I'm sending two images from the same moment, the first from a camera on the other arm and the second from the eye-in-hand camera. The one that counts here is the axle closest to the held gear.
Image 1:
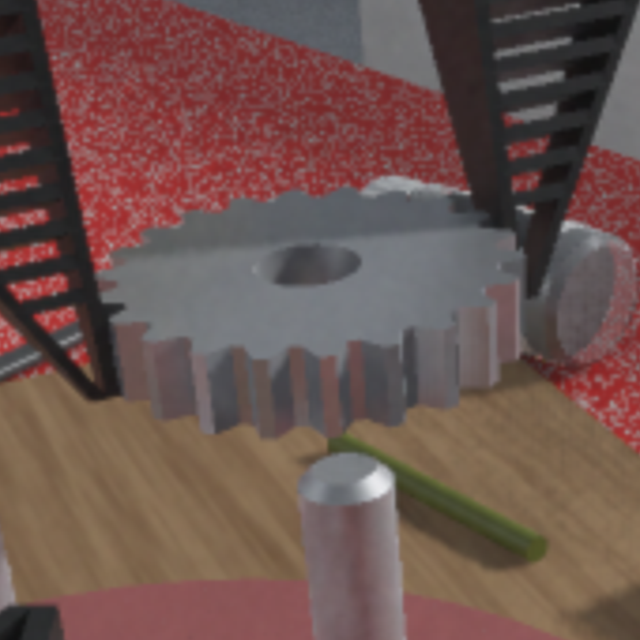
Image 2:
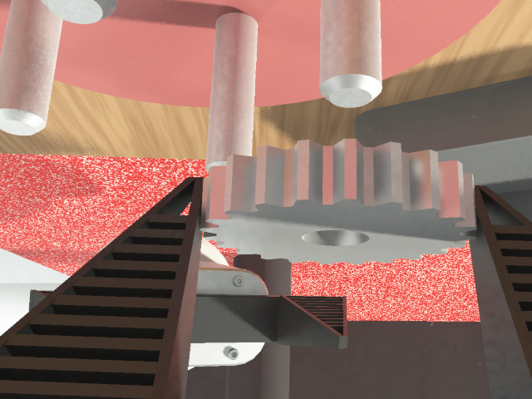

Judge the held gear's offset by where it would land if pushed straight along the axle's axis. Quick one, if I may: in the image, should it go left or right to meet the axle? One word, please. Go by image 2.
right
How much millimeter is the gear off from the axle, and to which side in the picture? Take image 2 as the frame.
3.0 mm to the left
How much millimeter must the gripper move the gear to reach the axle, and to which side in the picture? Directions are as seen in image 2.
3.0 mm to the right
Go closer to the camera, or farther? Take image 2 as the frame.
Closer.
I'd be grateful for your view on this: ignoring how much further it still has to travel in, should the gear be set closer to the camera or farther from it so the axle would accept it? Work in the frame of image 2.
closer
